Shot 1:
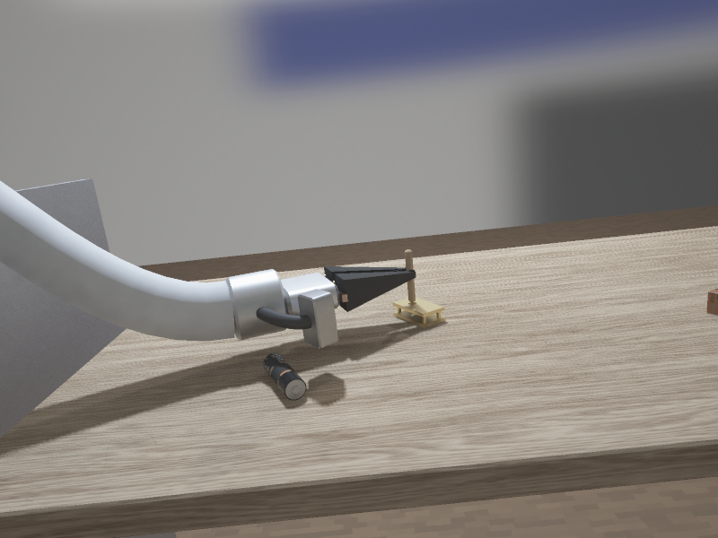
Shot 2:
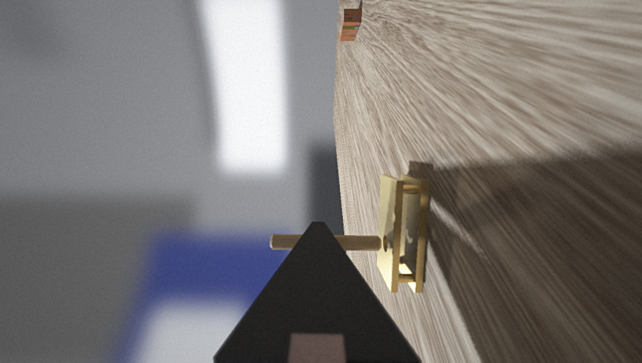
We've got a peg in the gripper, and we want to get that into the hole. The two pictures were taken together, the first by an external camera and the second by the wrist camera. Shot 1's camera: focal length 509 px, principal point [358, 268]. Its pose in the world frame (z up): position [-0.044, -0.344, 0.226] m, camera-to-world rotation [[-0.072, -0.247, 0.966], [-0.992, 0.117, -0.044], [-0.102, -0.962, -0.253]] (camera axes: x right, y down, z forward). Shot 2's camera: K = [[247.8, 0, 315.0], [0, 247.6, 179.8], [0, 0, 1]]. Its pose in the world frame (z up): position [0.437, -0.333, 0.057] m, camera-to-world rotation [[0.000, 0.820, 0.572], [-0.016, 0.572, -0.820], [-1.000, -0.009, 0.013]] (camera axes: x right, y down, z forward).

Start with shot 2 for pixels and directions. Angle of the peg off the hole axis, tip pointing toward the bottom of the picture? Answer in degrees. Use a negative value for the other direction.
0
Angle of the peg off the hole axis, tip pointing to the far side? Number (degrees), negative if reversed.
0
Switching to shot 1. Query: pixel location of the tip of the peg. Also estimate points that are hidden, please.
[412, 301]
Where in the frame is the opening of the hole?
[412, 303]
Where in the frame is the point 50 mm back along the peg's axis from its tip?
[409, 262]
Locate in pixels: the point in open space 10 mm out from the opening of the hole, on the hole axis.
[411, 295]
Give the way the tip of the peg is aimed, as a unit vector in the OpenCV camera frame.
[0.10, 0.96, 0.26]
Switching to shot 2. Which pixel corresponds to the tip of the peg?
[380, 243]
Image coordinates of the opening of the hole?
[385, 243]
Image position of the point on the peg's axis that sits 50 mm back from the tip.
[296, 242]
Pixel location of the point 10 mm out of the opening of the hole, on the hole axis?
[368, 243]
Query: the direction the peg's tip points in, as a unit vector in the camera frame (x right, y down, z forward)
[1.00, 0.01, -0.01]
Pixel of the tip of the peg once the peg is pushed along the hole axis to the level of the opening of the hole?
[385, 243]
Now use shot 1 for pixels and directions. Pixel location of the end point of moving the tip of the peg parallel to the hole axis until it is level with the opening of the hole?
[412, 303]
